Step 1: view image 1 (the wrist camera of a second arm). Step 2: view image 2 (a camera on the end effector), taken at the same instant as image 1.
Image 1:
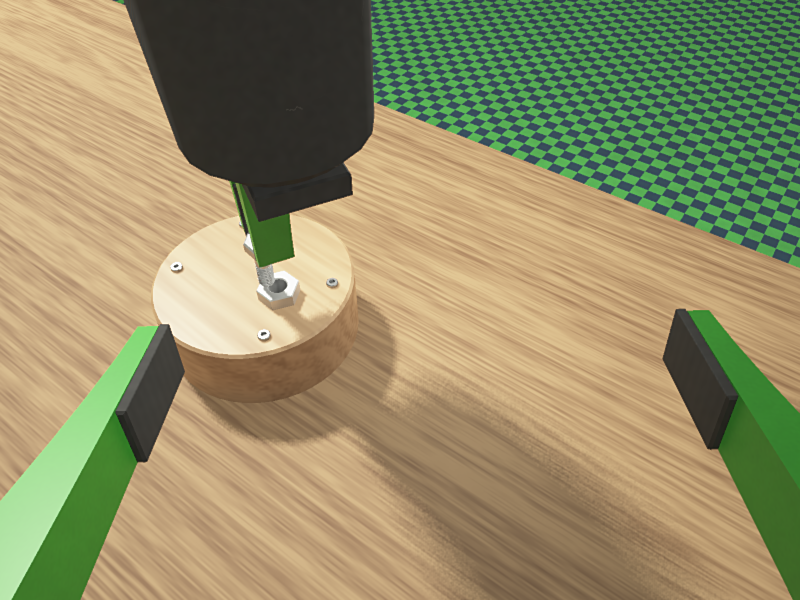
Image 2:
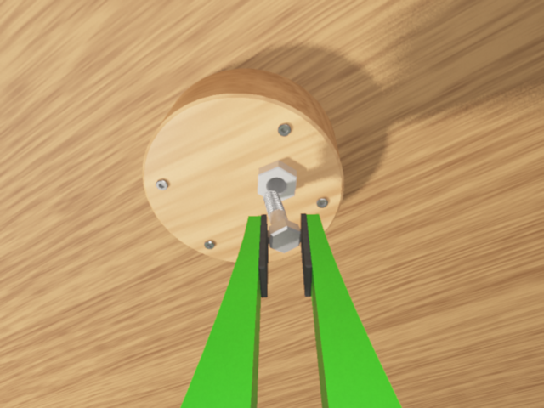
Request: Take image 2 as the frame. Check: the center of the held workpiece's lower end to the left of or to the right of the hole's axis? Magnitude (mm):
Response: 1.7 mm left

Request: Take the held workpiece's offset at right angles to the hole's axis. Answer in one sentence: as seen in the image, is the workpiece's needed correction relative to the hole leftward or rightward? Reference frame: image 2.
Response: Its needed correction is rightward.

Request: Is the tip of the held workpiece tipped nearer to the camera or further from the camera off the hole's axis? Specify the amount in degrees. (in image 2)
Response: 1 deg further

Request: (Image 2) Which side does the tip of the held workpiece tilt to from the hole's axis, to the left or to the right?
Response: Left

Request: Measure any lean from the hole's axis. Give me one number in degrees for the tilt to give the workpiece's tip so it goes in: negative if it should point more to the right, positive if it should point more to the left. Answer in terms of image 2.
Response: -13°

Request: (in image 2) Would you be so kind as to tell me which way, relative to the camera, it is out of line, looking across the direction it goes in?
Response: Away from the camera

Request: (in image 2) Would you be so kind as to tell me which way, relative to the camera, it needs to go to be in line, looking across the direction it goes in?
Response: Toward the camera

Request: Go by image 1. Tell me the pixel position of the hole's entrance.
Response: (277, 285)

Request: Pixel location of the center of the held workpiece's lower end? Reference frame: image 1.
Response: (266, 280)

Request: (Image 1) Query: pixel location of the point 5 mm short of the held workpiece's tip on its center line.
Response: (265, 272)

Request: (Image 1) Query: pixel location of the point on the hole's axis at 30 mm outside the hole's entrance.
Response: (263, 221)

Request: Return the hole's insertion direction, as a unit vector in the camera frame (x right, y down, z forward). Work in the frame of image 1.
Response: [0.01, 0.67, 0.74]

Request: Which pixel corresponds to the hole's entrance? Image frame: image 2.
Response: (276, 186)

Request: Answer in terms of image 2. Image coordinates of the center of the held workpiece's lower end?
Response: (271, 196)

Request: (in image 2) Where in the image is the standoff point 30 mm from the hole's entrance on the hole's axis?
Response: (273, 243)

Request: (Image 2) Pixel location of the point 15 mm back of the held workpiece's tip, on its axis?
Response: (279, 222)

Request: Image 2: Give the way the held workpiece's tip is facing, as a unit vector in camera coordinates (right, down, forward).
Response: [-0.18, -0.56, 0.81]

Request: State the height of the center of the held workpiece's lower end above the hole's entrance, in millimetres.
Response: 2.0

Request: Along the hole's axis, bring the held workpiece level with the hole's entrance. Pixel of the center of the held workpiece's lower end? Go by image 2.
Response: (271, 193)

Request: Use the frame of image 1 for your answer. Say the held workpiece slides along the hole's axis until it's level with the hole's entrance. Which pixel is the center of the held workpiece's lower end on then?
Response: (267, 284)

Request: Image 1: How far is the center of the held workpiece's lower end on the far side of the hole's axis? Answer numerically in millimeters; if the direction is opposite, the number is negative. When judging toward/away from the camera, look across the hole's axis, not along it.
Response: 1.6

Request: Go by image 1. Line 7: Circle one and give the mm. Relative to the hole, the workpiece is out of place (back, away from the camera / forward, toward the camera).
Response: Back, away from the camera, 1.6 mm
